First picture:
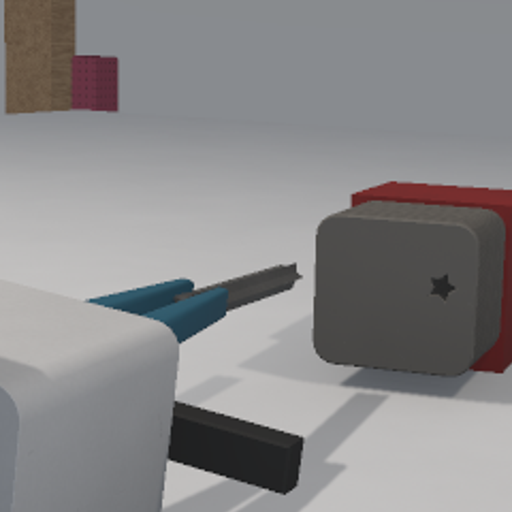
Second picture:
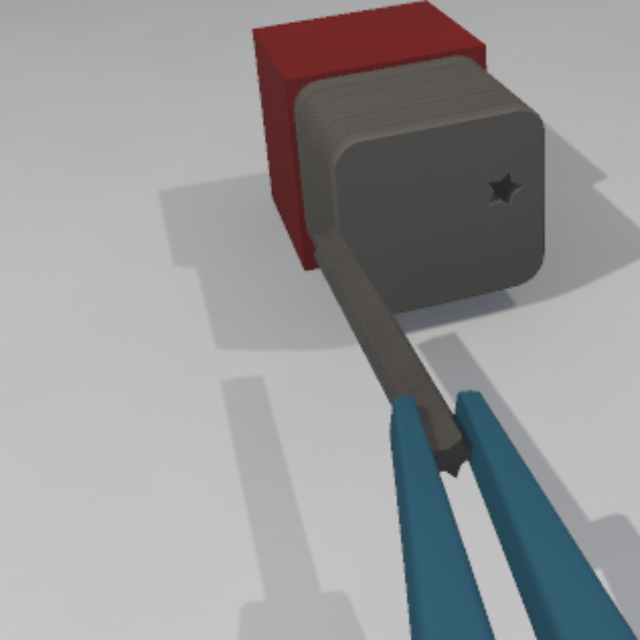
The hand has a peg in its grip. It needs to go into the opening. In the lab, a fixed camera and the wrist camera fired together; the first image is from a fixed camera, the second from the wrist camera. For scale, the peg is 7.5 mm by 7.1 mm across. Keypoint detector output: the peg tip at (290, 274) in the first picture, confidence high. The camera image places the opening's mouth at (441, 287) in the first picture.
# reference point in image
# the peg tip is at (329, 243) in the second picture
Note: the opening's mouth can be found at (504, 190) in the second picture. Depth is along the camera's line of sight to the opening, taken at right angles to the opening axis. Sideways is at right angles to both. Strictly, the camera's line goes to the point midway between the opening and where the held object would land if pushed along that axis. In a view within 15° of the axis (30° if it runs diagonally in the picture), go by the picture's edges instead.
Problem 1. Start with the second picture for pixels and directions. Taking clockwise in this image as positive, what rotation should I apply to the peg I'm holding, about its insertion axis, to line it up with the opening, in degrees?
-6.8°

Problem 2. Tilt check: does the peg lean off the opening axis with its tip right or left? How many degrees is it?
left, 1.5°

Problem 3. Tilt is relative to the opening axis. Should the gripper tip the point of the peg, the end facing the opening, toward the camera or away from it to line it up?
Toward the camera

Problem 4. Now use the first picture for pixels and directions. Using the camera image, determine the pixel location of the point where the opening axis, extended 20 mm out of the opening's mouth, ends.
(423, 300)

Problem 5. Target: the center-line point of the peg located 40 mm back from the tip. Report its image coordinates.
(237, 292)

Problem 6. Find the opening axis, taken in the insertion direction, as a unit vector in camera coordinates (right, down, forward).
[0.29, -0.15, 0.94]

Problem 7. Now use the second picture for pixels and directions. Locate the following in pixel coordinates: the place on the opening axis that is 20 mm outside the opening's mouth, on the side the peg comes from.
(542, 231)

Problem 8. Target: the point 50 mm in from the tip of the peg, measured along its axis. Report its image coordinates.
(403, 375)

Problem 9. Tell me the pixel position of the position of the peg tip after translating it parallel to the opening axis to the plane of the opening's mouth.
(318, 222)

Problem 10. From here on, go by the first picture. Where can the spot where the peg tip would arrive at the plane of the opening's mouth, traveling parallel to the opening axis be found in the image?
(301, 269)

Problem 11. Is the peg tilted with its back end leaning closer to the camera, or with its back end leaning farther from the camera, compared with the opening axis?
closer

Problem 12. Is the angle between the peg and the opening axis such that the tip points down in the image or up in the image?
down

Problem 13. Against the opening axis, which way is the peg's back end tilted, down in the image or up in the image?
up
